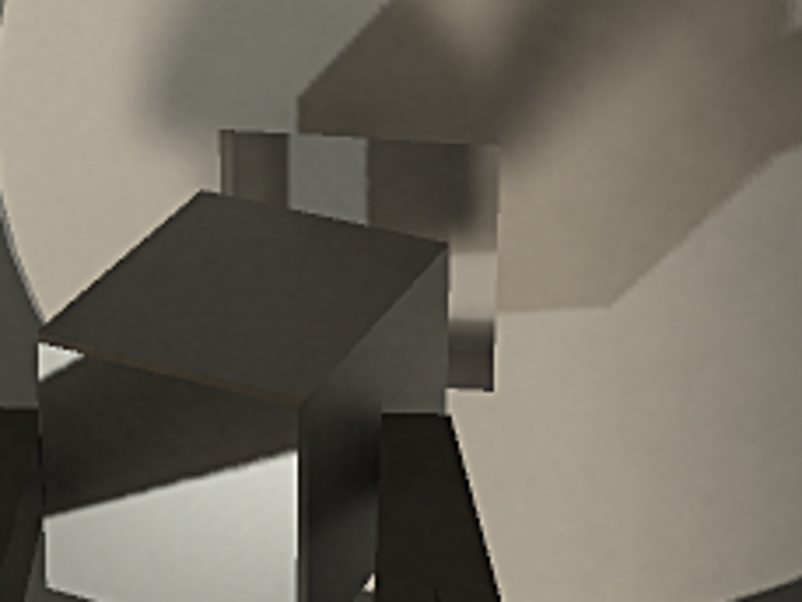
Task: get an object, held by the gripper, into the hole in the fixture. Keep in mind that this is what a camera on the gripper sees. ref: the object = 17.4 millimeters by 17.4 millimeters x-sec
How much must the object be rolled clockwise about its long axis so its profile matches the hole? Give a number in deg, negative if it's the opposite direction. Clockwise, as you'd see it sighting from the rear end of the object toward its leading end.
0
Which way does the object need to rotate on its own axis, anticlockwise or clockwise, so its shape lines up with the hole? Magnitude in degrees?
0°
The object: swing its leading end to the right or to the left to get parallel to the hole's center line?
left
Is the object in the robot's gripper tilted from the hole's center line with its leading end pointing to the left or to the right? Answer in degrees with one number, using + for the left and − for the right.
-17
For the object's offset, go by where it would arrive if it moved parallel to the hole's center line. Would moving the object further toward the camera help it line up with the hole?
Yes
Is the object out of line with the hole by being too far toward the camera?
No
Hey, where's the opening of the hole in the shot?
(358, 262)
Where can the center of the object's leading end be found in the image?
(325, 334)
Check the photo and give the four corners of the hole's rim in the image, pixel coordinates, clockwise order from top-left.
(219, 129), (500, 146), (493, 391), (223, 373)
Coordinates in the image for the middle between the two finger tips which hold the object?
(215, 448)
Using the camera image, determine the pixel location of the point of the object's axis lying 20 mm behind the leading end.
(177, 489)
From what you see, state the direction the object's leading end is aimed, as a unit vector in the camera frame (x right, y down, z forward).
[0.39, -0.32, 0.86]
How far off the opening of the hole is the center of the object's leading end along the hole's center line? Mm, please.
8.6 mm
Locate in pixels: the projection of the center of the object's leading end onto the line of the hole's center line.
(340, 327)
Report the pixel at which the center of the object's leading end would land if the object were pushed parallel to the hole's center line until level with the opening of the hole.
(343, 269)
